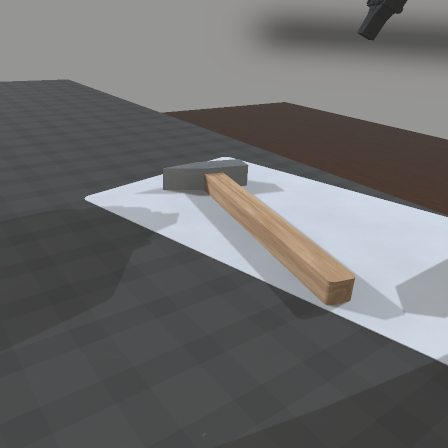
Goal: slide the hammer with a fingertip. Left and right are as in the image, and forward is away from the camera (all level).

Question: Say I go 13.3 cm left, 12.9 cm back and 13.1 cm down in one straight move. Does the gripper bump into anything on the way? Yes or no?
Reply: No
